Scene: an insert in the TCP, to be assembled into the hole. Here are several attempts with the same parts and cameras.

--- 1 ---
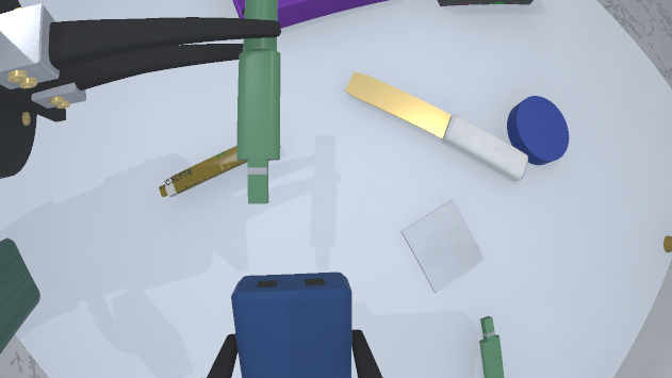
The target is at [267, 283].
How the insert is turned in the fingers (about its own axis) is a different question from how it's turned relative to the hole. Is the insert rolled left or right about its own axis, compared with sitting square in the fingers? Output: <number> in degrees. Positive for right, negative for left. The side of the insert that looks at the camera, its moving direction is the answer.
-20.9
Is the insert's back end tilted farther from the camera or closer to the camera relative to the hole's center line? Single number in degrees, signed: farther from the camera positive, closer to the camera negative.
5.7
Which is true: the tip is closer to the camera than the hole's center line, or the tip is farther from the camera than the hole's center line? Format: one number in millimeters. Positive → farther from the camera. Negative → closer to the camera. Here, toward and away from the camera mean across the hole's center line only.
-0.9
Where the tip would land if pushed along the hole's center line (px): [264, 285]
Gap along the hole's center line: 26.1 mm

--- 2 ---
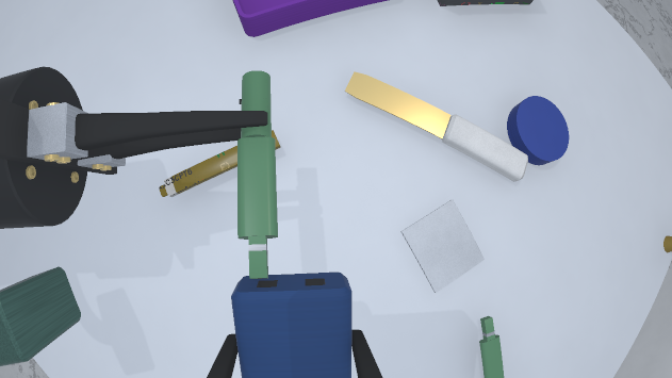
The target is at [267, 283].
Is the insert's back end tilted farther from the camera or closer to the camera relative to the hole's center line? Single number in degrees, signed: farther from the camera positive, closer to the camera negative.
21.3
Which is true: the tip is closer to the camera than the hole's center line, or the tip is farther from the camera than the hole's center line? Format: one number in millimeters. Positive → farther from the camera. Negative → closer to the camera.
0.4
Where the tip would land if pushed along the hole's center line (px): [259, 284]
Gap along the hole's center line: 1.9 mm

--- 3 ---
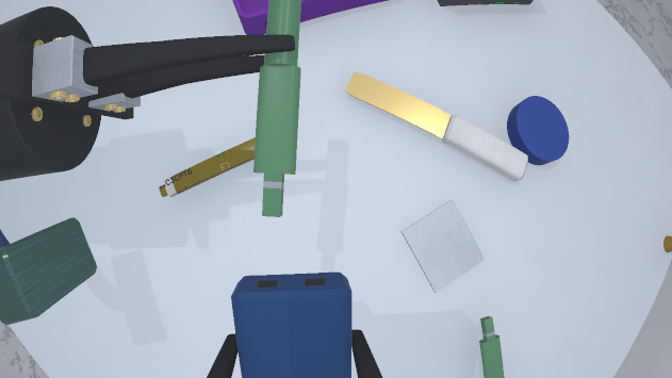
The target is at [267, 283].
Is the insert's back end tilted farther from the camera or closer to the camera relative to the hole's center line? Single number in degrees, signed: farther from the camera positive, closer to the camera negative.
3.8
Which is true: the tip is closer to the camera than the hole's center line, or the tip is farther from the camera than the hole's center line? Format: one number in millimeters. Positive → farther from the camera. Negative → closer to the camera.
2.0
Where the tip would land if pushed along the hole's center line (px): [276, 281]
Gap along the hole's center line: 21.5 mm

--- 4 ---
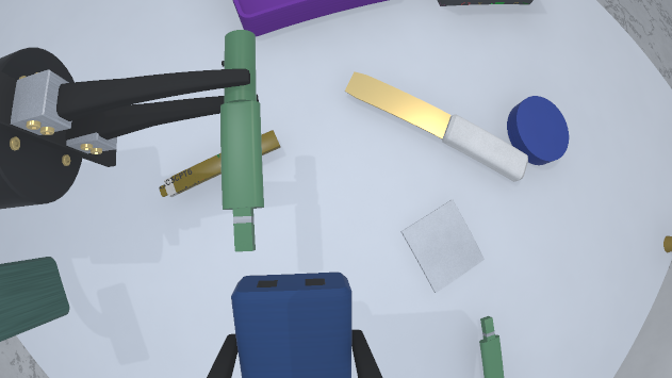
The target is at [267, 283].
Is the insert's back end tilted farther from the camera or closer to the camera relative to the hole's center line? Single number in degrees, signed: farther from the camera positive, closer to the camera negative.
12.5
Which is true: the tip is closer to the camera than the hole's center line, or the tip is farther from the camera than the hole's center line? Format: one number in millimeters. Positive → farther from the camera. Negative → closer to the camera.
-0.4
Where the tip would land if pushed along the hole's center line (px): [248, 285]
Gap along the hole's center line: 11.5 mm

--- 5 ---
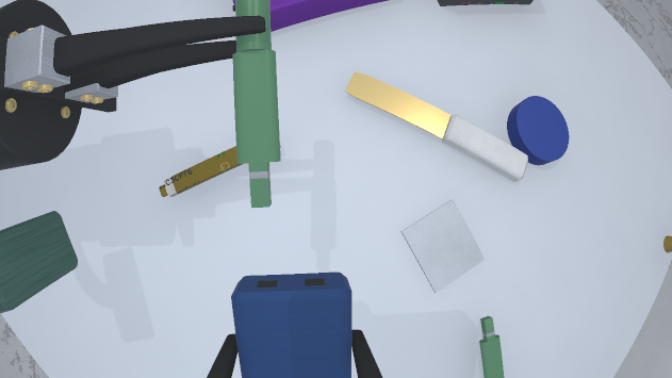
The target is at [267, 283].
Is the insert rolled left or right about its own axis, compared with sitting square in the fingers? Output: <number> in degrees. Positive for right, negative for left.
0.0
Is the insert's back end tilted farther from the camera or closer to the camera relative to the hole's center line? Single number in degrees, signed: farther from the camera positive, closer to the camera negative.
0.0
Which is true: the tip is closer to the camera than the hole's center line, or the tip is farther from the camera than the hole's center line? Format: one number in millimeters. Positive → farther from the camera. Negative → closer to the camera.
0.0
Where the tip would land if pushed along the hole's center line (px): [267, 283]
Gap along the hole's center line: 25.1 mm

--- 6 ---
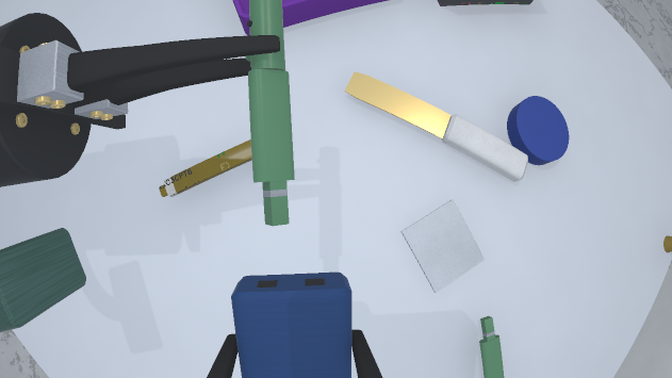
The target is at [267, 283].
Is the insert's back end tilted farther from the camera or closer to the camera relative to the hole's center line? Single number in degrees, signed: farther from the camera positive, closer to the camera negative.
2.8
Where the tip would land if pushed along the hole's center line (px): [280, 283]
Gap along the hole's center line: 19.2 mm

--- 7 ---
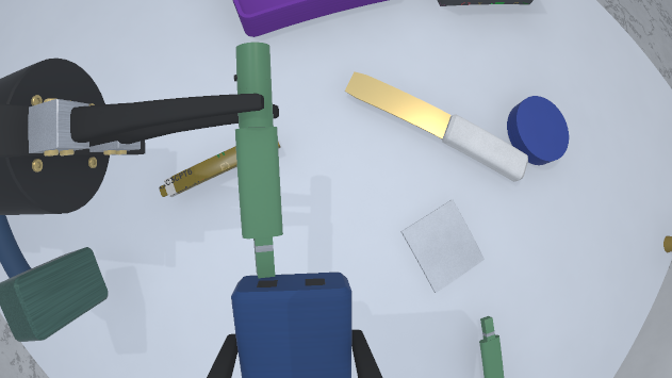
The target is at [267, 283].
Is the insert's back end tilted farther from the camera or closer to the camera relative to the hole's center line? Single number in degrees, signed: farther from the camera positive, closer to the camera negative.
0.0
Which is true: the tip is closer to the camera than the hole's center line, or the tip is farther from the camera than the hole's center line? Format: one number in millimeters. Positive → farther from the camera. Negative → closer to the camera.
3.6
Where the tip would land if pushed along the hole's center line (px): [266, 280]
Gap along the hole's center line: 1.9 mm

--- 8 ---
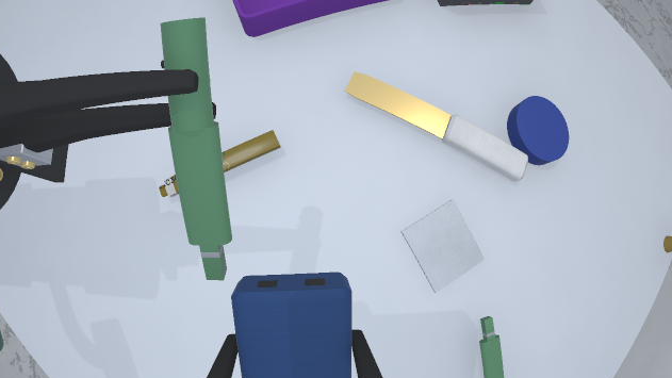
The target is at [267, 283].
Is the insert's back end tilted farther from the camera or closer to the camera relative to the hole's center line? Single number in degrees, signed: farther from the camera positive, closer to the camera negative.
-20.3
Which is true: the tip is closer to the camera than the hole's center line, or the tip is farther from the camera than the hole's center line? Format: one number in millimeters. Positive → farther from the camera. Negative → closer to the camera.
-0.8
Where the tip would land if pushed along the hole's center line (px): [218, 289]
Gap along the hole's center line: 4.8 mm
